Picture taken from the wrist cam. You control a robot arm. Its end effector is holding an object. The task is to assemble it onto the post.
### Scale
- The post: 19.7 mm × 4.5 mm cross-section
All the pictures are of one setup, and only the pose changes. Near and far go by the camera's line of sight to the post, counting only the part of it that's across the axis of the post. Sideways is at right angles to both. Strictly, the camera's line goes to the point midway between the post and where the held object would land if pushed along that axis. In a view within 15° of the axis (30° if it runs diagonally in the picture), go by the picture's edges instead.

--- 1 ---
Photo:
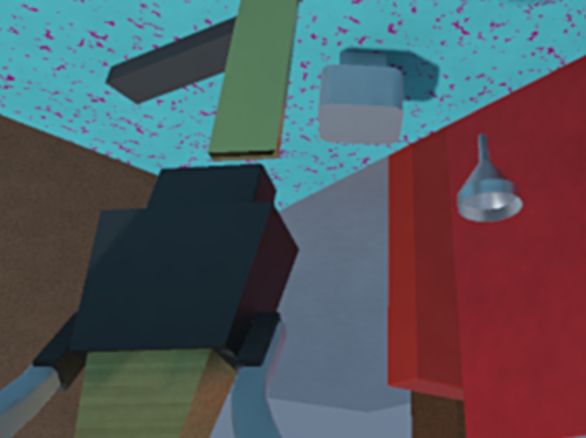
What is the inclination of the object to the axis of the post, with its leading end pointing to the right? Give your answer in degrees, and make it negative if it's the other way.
4
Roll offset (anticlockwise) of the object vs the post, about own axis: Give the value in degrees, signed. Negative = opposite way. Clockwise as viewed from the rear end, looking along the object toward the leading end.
5
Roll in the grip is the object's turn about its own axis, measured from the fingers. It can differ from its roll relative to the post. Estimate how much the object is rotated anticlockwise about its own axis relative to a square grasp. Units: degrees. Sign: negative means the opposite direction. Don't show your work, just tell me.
5
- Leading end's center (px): (220, 179)
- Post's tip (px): (243, 158)
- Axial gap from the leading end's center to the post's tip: 7.1 mm

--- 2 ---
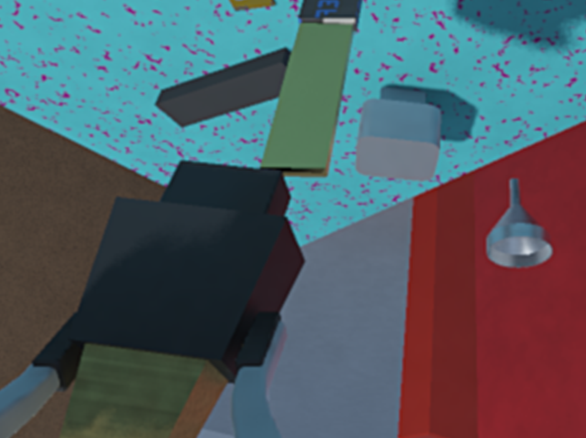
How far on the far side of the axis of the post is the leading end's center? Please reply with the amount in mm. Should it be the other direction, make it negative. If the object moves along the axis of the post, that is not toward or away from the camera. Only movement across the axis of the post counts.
-2.7
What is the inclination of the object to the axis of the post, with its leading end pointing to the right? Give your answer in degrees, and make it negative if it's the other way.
5
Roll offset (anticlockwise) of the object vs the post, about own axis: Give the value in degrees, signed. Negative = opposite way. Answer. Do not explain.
0
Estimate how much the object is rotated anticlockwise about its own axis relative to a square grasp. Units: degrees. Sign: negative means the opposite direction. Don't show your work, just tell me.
0
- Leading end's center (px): (237, 178)
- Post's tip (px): (293, 174)
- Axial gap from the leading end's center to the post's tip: 7.2 mm

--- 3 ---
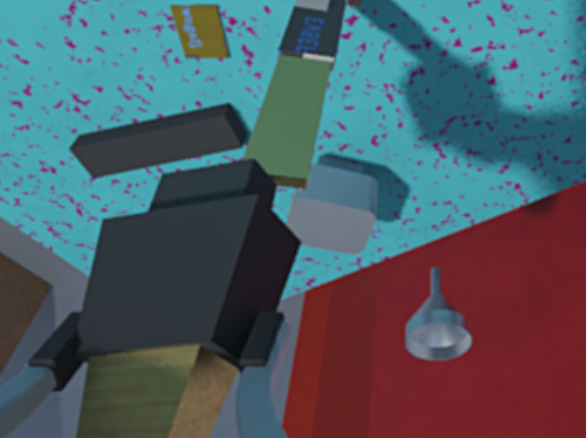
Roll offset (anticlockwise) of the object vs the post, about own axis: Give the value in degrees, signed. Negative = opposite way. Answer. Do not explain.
26
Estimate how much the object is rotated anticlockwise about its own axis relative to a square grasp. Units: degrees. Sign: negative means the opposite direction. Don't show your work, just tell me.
15
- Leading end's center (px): (220, 179)
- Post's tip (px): (272, 182)
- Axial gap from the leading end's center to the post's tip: 3.8 mm

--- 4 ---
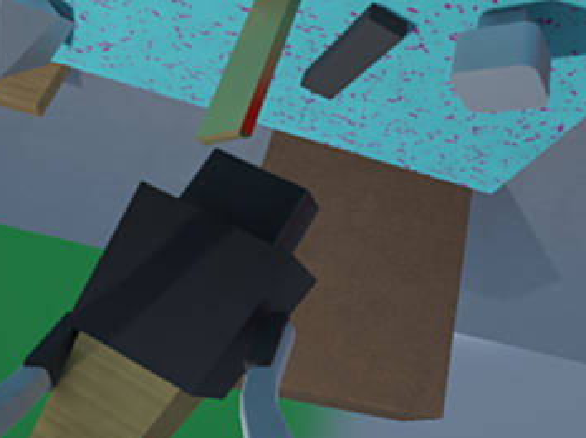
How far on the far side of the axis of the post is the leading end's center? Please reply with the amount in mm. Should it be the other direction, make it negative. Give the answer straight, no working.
-18.1
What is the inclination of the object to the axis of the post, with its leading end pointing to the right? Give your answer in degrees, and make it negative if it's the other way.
14
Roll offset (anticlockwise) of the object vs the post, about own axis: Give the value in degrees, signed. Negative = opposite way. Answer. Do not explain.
-29
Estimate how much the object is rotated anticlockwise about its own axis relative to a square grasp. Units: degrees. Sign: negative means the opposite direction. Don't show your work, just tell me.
2
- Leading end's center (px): (268, 177)
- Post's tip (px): (221, 140)
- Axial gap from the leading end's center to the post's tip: 14.3 mm

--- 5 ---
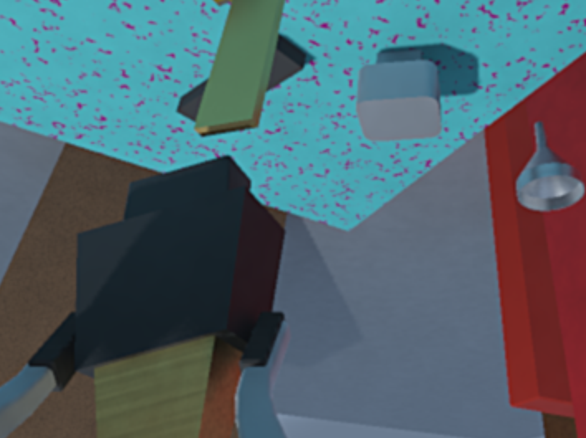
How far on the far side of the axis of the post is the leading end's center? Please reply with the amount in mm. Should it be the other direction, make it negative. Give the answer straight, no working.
-2.5
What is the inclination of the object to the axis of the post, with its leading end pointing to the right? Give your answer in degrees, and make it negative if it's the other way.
-8
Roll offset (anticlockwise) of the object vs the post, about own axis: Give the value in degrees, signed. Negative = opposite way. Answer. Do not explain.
-1
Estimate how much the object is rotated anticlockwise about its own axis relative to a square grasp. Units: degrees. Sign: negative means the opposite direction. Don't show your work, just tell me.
12
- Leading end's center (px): (192, 181)
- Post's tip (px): (225, 131)
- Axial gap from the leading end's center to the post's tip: 21.4 mm

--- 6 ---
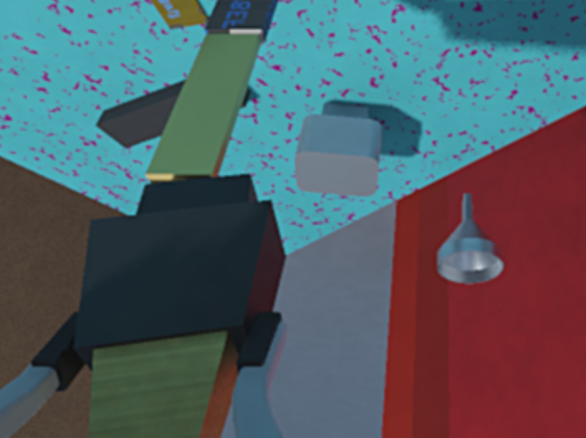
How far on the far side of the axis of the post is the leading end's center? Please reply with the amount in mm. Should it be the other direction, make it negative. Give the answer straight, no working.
-4.5
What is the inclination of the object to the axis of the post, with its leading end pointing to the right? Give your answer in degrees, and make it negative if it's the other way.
-5
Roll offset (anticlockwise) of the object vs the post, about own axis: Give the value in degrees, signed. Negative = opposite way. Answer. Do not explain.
-1
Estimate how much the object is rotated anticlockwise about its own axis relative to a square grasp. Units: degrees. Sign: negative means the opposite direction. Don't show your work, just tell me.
-1
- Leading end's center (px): (203, 194)
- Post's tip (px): (179, 181)
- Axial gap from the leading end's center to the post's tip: 5.1 mm

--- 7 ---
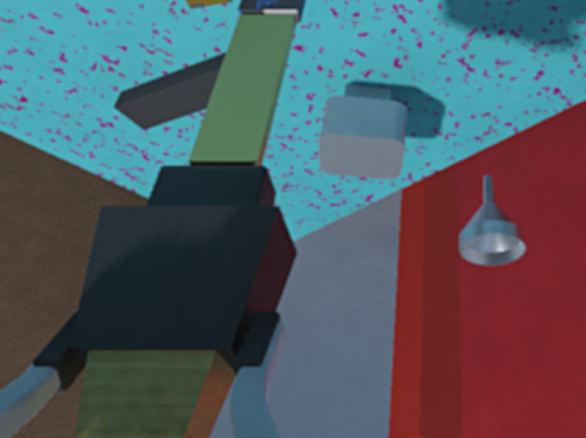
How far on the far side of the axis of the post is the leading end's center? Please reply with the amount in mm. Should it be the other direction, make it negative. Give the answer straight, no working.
0.0
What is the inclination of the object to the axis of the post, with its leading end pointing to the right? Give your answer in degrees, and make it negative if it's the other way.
0
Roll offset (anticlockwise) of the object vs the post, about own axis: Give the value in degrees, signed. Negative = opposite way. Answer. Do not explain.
0
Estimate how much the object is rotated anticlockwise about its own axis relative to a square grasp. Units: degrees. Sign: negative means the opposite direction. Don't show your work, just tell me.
0
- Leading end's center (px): (220, 179)
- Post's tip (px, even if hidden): (223, 169)
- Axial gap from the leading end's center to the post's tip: 3.6 mm

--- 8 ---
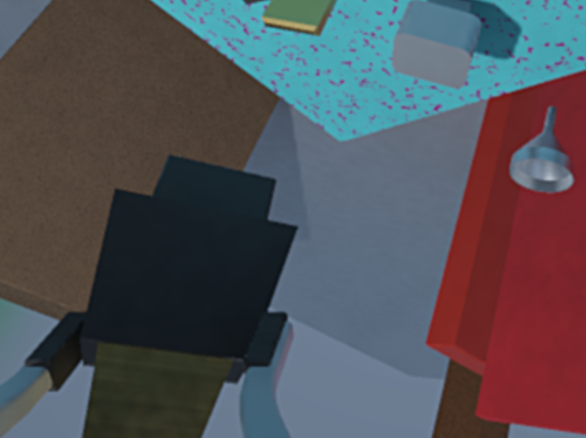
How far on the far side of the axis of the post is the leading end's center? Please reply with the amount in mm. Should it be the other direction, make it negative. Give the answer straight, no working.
2.6
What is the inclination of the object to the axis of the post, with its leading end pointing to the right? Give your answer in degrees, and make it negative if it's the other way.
-9
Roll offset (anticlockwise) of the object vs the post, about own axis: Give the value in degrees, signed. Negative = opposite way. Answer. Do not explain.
-23
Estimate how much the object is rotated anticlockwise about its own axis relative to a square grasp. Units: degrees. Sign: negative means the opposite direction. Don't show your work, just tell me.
-23
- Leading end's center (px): (220, 179)
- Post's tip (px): (289, 28)
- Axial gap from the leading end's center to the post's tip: 55.7 mm
